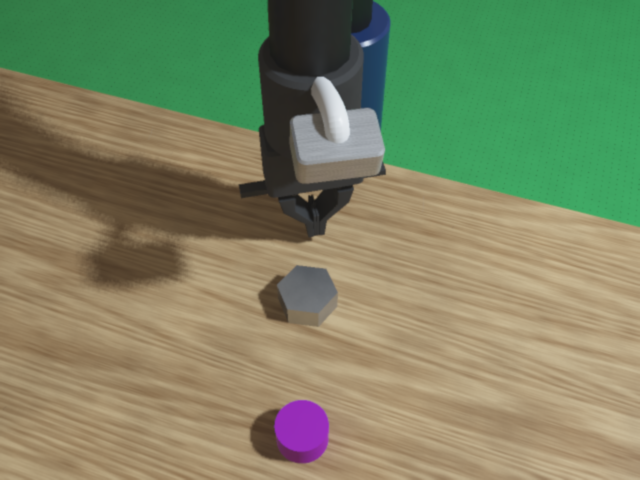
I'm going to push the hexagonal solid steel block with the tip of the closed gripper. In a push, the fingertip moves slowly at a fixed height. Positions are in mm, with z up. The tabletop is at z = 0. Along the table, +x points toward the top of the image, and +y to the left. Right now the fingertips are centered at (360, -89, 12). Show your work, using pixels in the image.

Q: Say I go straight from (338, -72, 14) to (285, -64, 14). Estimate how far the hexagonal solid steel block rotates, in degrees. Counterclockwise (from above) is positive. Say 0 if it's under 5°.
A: Center of mass: (307, 295)
Path: (292, 245) to (279, 302)
Looking along the push, its line passes 19 mm right of the center of mass.
Pushing on the right turns it counterclockwise.
Answer: 59
